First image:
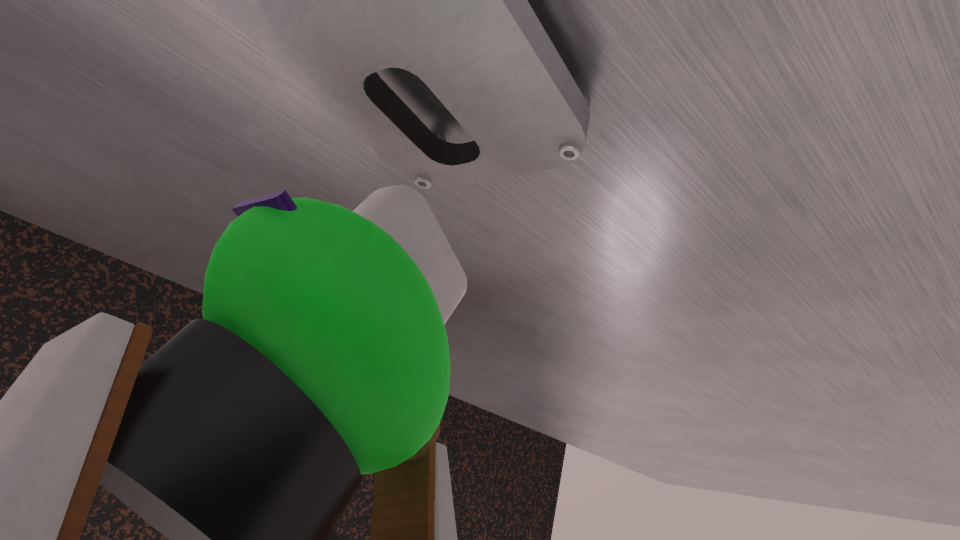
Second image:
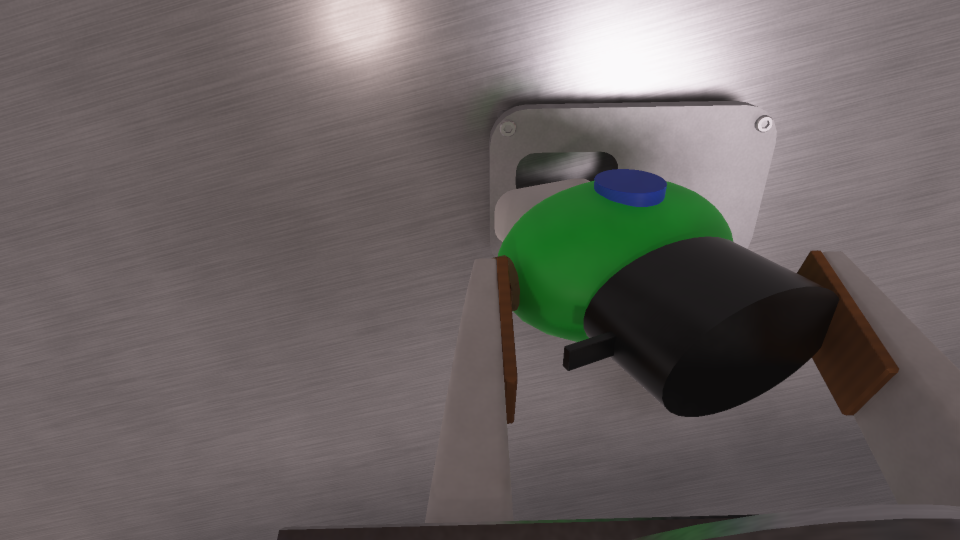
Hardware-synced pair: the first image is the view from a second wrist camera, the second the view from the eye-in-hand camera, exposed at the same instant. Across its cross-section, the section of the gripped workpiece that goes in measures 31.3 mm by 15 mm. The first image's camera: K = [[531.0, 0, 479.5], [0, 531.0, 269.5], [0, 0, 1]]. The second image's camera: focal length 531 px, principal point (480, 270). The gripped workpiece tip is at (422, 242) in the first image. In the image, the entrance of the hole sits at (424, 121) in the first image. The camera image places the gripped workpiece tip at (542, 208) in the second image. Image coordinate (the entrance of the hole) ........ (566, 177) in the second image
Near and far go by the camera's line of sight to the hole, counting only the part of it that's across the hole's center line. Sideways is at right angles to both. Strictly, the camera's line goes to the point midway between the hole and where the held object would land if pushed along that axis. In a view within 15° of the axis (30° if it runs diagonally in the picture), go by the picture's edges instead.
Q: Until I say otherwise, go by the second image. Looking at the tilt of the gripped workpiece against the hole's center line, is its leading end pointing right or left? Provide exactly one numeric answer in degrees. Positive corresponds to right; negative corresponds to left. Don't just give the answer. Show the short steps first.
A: Leading end at (542, 208)
50 mm back along its center line: (674, 296)
If it were straight, that would be at (575, 304)
The difference has a component of 95.3 px right
At about 5.24 px/mm, that's 95.3 / 5.24 = 18.2 mm
Its rear end leans asin(18.2 / 50) = 21° that way, so its leading end points left
Final answer: -21
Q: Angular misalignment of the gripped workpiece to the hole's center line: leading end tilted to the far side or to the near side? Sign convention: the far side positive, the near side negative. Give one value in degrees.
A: -12
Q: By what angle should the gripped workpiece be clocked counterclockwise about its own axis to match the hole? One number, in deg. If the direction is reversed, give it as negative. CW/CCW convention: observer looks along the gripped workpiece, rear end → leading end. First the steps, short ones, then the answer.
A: Across its leading end, its midline runs from (541, 232) to (544, 183)
Matched to the hole, that would run from (541, 232) to (544, 183)
So it's rolled about 0°
Final answer: 0
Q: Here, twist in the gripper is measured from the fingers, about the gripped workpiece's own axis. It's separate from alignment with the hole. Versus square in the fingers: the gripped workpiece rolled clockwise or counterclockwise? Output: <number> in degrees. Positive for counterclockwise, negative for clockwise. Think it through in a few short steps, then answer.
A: Across its leading end, its midline runs from (541, 232) to (544, 183)
Square in the fingers, that would run from (541, 232) to (544, 183)
So it's rolled about 0°
Final answer: 0
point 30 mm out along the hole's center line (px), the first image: (385, 231)
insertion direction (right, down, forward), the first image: [0.23, -0.89, 0.40]
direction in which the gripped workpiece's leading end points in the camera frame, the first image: [0.41, -0.61, 0.68]
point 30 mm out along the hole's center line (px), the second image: (585, 212)
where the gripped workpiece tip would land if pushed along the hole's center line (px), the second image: (532, 178)
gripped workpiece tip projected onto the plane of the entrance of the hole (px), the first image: (451, 150)
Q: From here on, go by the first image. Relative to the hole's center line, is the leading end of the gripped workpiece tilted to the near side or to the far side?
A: far side
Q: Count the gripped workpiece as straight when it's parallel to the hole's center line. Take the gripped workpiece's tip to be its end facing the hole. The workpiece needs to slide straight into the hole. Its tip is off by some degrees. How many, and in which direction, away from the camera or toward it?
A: 18 degrees, away from the camera.
